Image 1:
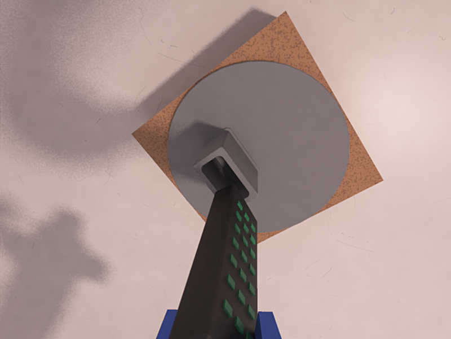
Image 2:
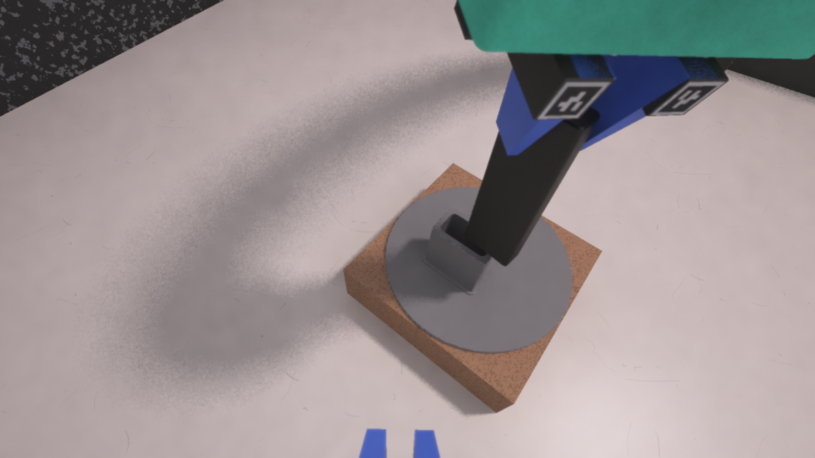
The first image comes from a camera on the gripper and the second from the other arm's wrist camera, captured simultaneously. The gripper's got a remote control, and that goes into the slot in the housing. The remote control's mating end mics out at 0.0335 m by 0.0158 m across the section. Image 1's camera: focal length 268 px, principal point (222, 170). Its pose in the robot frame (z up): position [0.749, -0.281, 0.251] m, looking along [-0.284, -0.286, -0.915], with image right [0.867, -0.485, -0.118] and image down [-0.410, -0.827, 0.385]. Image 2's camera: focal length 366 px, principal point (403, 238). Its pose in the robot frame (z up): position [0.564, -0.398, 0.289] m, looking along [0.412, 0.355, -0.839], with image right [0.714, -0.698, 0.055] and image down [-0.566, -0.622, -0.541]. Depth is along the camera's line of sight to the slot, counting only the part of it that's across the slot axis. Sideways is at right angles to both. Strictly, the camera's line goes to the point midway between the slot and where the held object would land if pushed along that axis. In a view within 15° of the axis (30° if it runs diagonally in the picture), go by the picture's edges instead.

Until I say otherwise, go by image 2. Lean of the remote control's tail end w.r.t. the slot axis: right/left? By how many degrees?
left, 1°

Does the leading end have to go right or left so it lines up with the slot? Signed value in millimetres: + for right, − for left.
-15.9

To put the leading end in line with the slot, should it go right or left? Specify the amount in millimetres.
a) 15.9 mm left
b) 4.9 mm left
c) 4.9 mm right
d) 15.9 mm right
a

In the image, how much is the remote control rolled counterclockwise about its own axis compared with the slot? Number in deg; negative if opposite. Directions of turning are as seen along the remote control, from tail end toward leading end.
-7

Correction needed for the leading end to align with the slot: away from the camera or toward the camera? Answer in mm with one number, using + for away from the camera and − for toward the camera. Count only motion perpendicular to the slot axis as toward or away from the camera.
+6.1

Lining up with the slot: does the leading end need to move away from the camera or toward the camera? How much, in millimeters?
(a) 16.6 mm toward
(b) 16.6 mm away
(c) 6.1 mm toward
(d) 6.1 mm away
d

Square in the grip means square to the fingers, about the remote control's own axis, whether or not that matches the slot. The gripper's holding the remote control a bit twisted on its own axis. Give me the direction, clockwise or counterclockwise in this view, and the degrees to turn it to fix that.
Clockwise, 31°
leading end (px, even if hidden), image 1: (236, 207)
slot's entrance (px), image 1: (225, 181)
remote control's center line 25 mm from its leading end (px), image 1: (233, 229)
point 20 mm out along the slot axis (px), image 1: (221, 195)
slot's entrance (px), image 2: (467, 234)
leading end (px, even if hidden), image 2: (490, 244)
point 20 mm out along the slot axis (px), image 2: (474, 216)
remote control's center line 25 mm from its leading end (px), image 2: (501, 220)
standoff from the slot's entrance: 8.0 mm
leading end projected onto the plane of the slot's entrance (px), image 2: (487, 250)
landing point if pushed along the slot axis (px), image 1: (237, 201)

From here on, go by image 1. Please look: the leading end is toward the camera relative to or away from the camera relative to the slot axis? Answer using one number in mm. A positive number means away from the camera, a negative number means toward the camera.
+13.5
